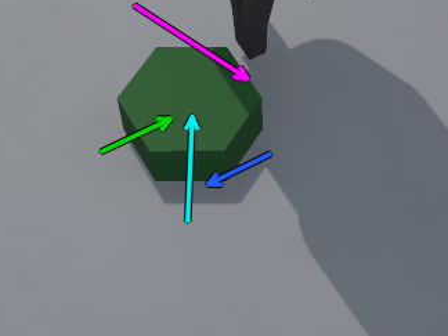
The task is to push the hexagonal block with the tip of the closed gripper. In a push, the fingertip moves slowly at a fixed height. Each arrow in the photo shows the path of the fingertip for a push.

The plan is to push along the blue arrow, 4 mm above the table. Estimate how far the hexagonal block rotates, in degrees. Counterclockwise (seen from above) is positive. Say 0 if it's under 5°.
-22
